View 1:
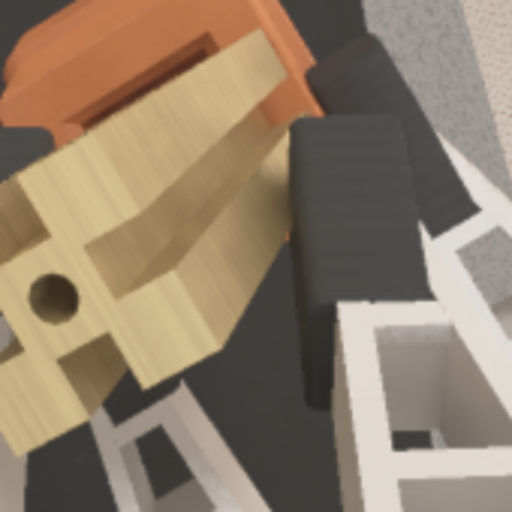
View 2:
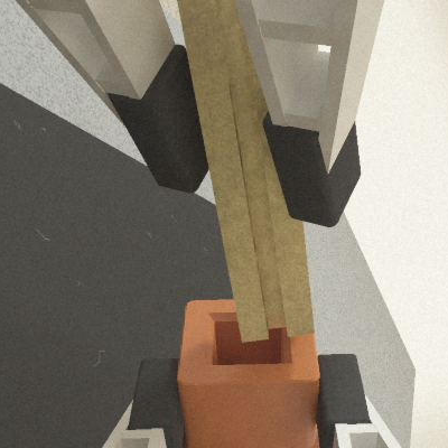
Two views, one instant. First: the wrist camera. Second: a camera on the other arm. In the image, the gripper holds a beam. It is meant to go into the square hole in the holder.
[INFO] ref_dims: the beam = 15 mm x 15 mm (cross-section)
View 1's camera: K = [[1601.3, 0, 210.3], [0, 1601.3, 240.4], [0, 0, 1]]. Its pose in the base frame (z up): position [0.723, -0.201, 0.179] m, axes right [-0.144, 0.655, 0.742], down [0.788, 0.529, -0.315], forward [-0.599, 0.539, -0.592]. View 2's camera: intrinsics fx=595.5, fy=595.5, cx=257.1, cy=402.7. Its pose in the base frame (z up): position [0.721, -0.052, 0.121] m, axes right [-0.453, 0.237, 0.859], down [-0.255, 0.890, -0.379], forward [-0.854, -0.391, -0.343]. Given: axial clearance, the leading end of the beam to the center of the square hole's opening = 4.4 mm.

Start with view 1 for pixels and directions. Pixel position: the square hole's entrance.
x=180, y=150
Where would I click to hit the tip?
x=234, y=127
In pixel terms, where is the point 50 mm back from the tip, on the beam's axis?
x=127, y=228
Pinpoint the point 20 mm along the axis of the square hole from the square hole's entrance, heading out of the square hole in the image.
x=180, y=197
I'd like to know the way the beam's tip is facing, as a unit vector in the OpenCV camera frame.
[0.17, -0.21, 0.96]
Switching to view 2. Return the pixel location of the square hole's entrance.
x=247, y=336
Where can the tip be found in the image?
x=277, y=320
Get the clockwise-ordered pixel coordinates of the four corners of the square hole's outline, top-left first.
x=213, y=316, x=281, y=314, x=284, y=358, x=211, y=360
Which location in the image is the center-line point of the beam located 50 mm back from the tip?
x=238, y=54
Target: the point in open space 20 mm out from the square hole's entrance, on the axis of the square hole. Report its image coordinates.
x=244, y=256
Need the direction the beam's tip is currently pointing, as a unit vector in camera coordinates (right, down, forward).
[0.15, 0.80, 0.58]
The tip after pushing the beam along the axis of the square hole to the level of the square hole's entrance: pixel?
x=277, y=336
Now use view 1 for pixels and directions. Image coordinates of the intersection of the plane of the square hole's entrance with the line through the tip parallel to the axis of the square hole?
x=233, y=119
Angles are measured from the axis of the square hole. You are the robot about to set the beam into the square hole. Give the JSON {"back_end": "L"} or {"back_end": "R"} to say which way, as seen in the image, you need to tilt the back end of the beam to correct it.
{"back_end": "R"}
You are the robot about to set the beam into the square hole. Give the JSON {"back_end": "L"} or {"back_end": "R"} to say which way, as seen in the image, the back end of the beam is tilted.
{"back_end": "L"}
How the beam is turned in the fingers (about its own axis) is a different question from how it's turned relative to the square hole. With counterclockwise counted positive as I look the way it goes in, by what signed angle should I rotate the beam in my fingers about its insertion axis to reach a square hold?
-28.8°
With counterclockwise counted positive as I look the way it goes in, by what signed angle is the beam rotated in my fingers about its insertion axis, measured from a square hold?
28.8°
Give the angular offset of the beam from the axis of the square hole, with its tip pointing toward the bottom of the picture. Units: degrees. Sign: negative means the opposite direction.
3.5
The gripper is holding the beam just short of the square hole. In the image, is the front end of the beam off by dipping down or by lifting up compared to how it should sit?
down
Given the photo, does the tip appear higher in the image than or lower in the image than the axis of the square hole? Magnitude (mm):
higher, 3.3 mm
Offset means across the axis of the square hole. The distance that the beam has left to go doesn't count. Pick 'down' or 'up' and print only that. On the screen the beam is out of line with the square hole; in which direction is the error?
up
